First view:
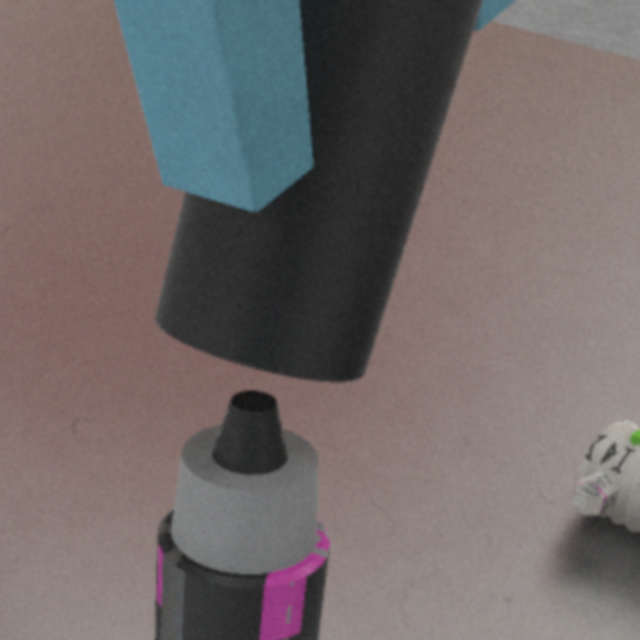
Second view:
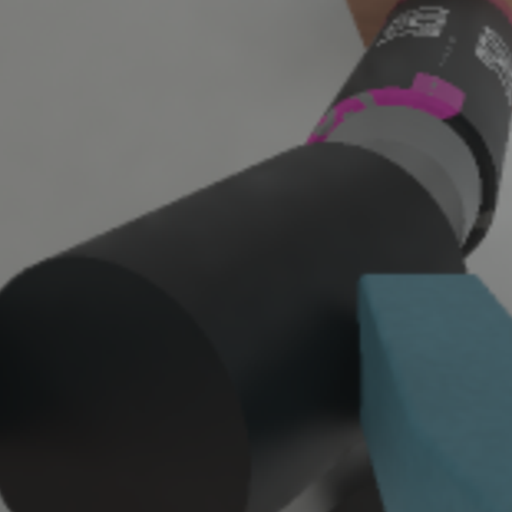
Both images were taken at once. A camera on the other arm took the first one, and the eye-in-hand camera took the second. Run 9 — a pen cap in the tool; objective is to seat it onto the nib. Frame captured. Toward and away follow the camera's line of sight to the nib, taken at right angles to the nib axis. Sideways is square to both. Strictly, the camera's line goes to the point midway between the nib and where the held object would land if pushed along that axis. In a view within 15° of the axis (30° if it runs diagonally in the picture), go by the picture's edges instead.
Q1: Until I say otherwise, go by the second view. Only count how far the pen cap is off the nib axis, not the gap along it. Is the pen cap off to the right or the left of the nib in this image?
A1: The left
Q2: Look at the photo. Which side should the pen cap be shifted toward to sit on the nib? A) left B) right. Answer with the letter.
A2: B
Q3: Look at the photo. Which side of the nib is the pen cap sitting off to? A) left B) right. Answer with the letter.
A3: A
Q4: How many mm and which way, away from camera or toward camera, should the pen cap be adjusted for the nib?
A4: 2 mm toward the camera.
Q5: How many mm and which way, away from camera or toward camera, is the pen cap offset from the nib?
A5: 2 mm away from the camera.
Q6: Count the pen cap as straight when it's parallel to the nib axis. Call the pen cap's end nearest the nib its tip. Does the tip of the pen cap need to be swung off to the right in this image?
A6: No.
